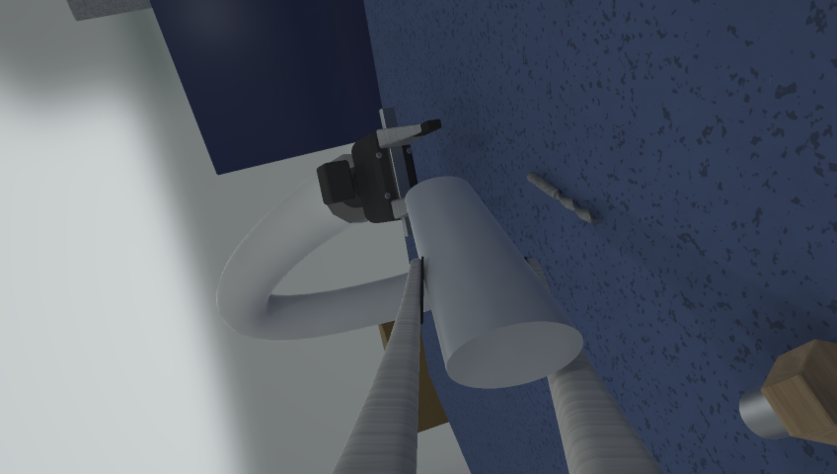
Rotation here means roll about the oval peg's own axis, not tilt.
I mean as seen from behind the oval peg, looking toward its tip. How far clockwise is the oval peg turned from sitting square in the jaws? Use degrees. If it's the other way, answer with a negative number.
-10

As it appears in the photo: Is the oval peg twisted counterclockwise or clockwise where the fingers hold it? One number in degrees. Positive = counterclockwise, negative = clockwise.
10

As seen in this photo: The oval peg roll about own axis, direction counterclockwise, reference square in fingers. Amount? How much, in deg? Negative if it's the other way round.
10

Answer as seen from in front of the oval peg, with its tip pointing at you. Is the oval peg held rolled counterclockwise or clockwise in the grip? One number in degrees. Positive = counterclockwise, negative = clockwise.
-10
